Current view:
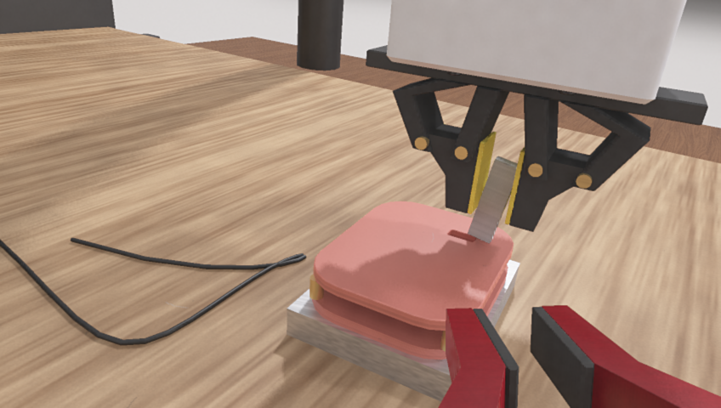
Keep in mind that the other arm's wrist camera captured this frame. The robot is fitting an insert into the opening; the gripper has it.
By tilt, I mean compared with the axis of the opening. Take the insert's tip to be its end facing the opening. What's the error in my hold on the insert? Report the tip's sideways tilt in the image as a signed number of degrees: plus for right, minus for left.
-8°
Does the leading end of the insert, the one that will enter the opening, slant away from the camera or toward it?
away
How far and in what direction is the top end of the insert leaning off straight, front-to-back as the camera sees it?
6° toward the camera
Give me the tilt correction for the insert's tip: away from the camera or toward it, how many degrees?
Toward the camera, 6°
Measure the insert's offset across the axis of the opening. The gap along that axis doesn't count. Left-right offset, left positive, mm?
-7 mm
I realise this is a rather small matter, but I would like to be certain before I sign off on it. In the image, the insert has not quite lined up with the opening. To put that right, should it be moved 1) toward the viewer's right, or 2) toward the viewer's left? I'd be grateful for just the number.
2
